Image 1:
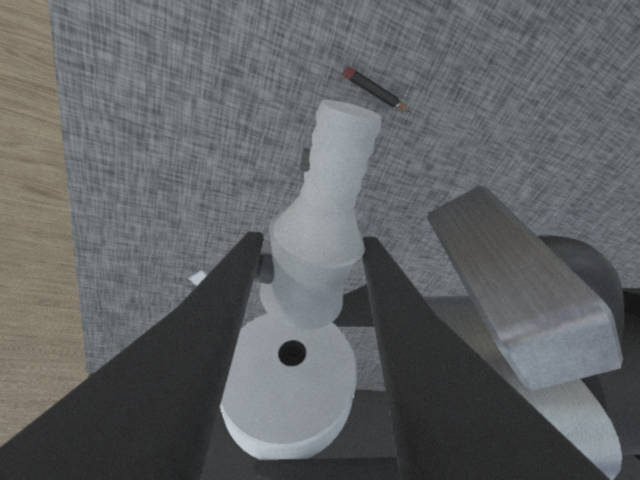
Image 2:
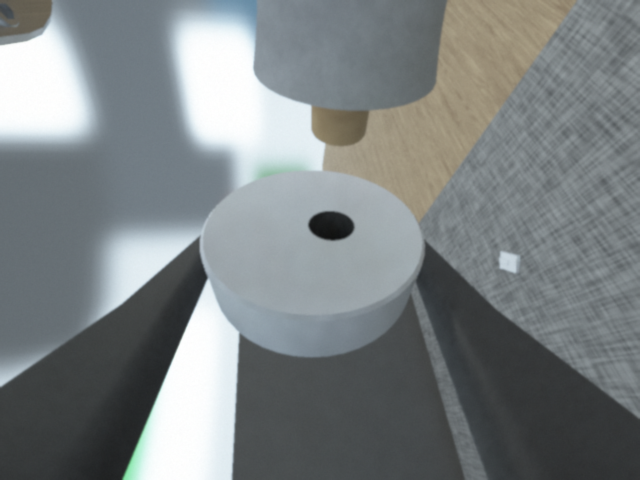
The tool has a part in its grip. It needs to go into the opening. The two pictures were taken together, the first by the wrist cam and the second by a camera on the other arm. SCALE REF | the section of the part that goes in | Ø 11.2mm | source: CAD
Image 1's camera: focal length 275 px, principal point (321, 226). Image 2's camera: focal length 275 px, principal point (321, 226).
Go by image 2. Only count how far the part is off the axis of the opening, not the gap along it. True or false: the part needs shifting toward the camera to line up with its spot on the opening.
False
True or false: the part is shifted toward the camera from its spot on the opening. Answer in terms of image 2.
True
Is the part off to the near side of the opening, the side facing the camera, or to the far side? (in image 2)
near
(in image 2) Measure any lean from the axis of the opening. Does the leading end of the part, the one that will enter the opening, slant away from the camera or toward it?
away
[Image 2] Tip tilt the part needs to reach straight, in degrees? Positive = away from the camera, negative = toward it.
-9.7°
